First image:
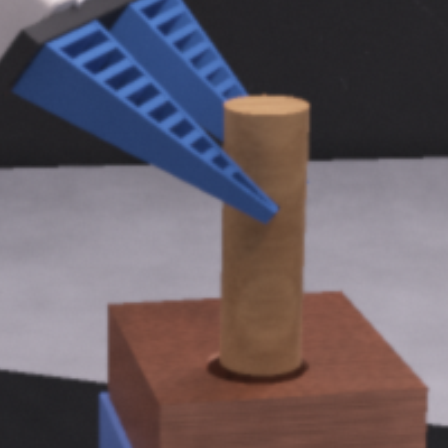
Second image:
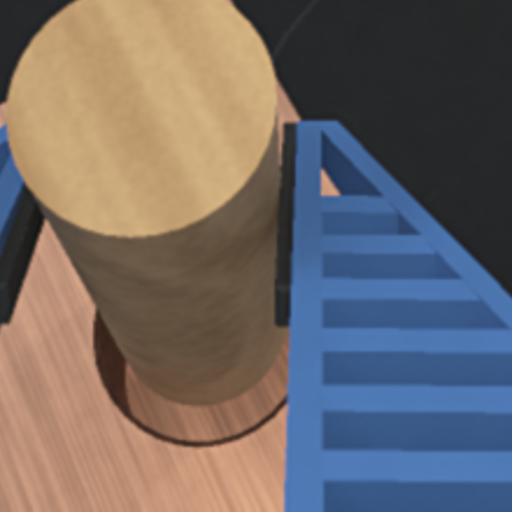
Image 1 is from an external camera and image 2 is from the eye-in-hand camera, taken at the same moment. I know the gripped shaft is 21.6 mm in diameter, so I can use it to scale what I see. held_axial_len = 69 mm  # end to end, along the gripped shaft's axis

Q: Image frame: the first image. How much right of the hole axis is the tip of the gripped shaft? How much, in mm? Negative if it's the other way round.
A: 1.1
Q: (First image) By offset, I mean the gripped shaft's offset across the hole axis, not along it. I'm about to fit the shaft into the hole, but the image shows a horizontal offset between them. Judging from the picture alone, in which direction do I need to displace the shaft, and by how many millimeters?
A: Left, 1.1 mm.
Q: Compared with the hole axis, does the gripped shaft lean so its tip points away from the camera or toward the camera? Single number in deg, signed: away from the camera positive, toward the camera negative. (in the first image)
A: 0
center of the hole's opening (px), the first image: (256, 365)
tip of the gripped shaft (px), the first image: (260, 360)
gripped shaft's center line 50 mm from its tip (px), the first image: (264, 179)
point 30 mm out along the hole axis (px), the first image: (258, 258)
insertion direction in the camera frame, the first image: [0.01, 0.94, 0.34]
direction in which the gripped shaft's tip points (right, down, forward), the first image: [0.01, 0.94, 0.35]
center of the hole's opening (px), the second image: (203, 324)
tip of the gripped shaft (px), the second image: (203, 312)
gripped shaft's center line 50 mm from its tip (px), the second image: (165, 180)
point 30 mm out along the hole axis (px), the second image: (184, 257)
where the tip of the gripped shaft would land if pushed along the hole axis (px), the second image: (203, 315)
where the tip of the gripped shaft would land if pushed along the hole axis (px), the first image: (260, 366)
